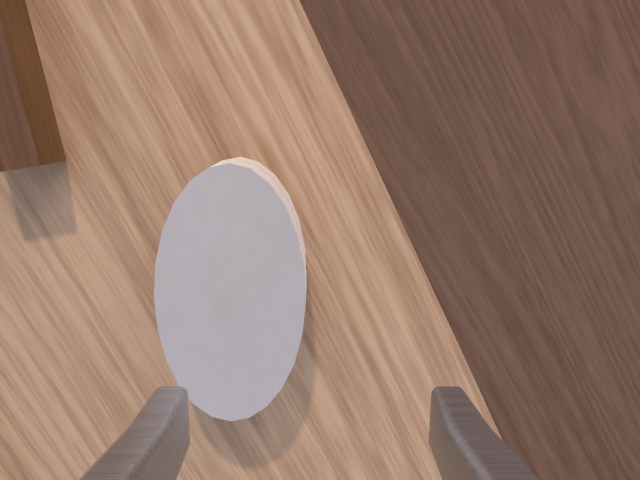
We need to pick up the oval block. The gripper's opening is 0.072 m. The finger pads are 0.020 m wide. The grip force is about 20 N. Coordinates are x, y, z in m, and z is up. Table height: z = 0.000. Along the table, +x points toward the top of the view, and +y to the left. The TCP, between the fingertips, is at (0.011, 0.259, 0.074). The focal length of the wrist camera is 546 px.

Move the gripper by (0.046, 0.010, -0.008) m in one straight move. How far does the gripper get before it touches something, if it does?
All the way

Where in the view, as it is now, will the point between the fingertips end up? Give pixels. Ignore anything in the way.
(276, 261)
